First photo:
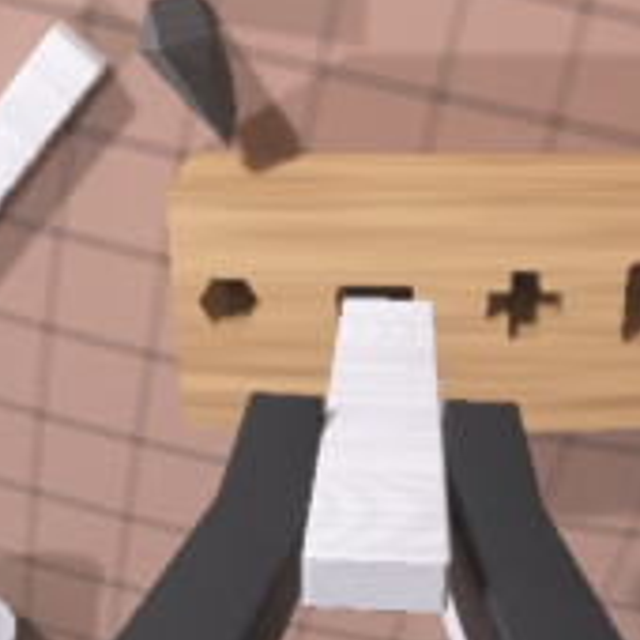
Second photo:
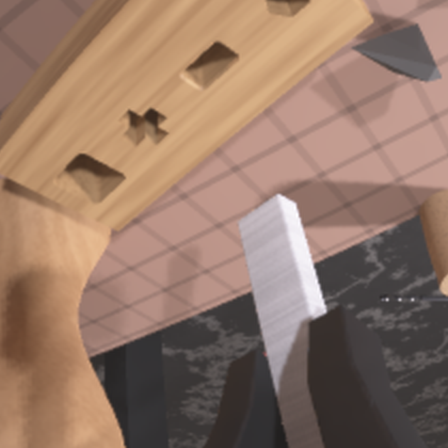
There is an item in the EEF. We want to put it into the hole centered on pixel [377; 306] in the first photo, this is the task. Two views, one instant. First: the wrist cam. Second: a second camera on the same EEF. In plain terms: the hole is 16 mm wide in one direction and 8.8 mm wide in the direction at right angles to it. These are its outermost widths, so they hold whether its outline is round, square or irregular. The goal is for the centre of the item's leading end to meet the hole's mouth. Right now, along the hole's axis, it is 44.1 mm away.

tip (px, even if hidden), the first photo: (388, 320)
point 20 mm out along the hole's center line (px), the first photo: (374, 351)
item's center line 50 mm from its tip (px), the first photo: (381, 470)
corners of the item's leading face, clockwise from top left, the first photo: (347, 300), (429, 303), (427, 339), (347, 336)
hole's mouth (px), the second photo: (209, 66)
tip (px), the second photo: (265, 211)
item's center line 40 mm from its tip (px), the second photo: (301, 350)
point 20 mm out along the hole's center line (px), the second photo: (213, 110)
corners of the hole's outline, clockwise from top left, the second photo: (180, 75), (216, 41), (238, 57), (202, 89)
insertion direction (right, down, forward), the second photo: [-0.18, -0.70, 0.69]
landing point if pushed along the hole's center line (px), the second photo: (246, 103)
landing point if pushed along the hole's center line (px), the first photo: (391, 224)
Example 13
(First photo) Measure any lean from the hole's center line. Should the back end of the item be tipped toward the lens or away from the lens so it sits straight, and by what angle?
Away from the lens, 5°
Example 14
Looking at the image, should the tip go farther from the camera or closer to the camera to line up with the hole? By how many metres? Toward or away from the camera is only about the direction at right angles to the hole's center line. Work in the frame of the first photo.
farther, 0.0192 m
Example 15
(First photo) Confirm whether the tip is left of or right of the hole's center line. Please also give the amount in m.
right, 0.0022 m
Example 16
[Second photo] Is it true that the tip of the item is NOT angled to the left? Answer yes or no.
no
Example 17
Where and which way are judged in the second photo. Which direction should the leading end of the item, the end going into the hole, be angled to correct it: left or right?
right
